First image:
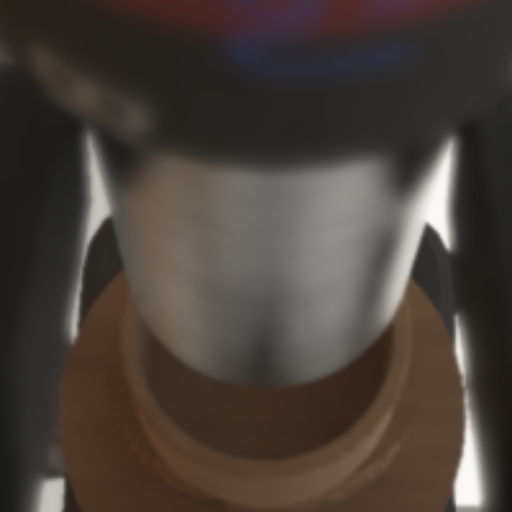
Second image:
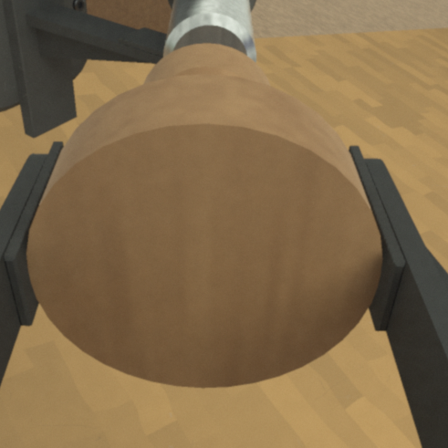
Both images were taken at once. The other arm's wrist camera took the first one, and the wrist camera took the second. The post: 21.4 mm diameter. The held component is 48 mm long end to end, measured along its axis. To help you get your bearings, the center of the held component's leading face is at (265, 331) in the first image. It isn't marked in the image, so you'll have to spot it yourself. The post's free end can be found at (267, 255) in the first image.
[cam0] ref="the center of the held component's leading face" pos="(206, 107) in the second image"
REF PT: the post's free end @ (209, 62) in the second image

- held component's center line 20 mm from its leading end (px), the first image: (264, 379)
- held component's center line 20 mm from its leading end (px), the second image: (205, 161)
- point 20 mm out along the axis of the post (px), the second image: (208, 102)
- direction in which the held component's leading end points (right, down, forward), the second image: [0.01, -0.59, 0.81]
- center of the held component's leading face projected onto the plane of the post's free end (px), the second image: (208, 62)
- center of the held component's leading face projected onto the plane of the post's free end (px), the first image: (267, 259)
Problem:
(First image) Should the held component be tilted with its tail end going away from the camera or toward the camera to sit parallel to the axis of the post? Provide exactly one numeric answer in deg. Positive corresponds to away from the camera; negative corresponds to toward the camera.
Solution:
-1
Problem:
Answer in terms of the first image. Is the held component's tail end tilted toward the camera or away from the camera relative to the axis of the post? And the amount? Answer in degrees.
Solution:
1 deg away
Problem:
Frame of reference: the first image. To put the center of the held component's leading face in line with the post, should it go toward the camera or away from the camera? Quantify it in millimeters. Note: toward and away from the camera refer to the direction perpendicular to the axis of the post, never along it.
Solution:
0.3 mm away
